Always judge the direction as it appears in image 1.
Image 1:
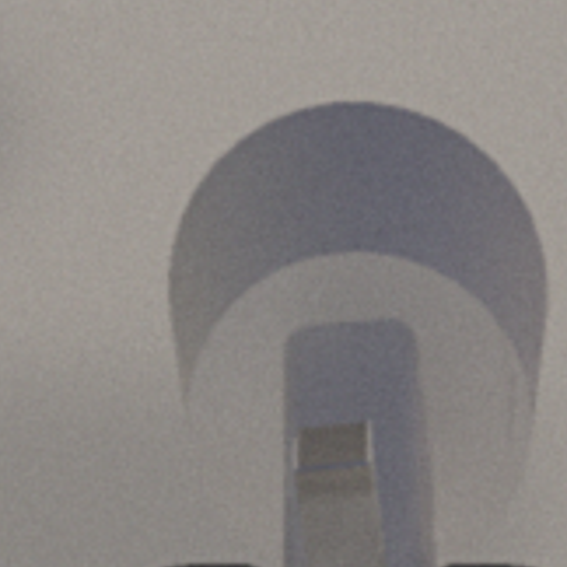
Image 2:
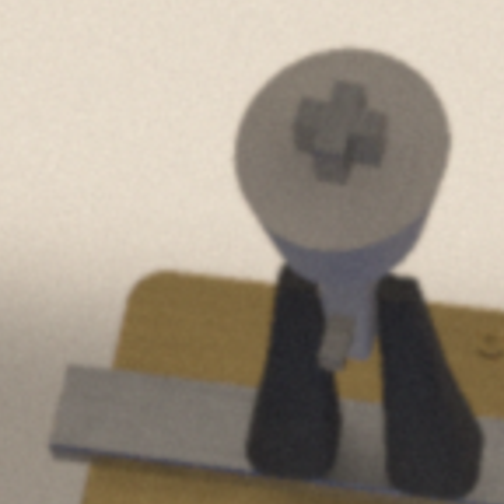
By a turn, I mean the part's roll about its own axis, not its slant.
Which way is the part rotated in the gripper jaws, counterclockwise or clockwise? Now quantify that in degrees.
counterclockwise, 6°

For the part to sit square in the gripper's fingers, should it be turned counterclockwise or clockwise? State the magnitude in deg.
clockwise, 6°
